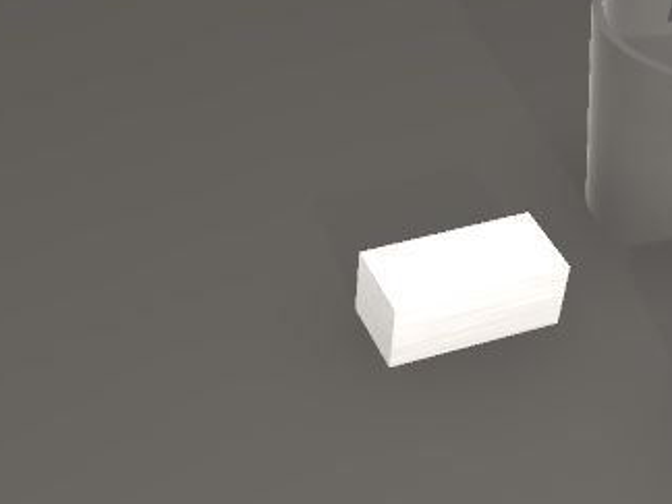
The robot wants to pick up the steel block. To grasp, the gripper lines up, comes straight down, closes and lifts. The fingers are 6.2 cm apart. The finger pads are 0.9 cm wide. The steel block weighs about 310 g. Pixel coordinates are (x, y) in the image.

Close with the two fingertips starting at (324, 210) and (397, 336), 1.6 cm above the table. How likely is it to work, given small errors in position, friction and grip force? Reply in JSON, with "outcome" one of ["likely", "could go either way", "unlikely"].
{"outcome": "could go either way"}
